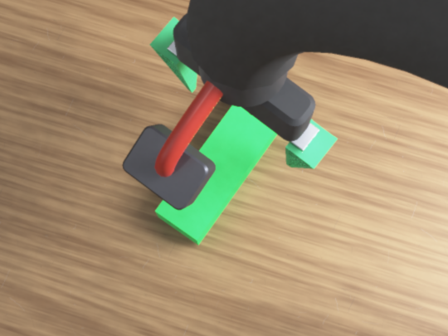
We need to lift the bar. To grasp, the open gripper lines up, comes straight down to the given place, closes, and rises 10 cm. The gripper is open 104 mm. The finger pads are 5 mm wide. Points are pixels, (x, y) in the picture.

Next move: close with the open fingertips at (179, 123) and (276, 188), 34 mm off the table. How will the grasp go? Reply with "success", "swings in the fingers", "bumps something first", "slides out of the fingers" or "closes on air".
closes on air
